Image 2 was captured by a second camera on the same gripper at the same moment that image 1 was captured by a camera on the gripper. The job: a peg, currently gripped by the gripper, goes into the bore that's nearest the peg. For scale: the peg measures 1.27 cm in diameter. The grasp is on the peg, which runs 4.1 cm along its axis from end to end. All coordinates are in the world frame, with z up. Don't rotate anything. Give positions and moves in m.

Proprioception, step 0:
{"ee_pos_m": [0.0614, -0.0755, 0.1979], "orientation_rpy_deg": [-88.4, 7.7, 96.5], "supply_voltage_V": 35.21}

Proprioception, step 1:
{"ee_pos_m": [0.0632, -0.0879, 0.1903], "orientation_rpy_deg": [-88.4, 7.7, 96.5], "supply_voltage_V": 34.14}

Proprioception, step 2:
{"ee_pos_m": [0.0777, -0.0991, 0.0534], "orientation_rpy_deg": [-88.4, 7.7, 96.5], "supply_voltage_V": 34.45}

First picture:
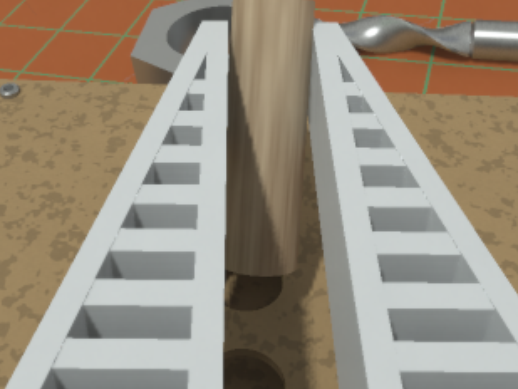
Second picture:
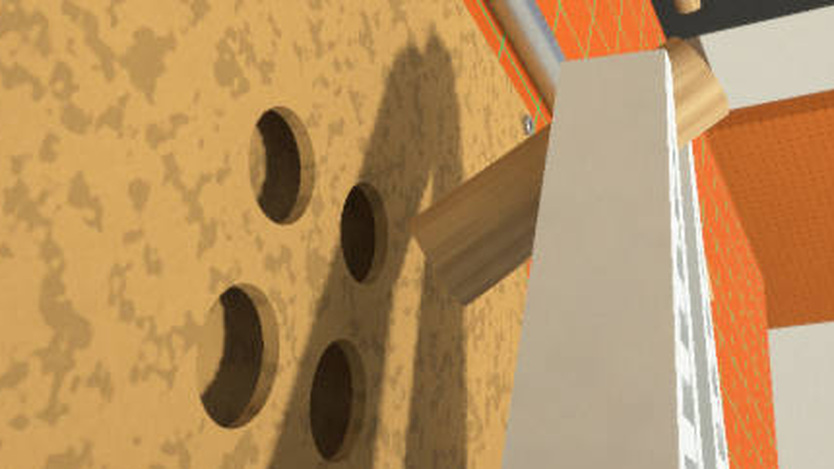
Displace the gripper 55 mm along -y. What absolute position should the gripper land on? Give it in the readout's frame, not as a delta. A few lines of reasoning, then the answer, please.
Now at [0.0777, -0.0991, 0.0534]
Move by [0.0000, -0.0550, 0.0000]
x: 0.0777 + 0.0000 = 0.0777
y: -0.0991 - 0.0550 = -0.1541
z: 0.0534 + 0.0000 = 0.0534
So: [0.0777, -0.1541, 0.0534]
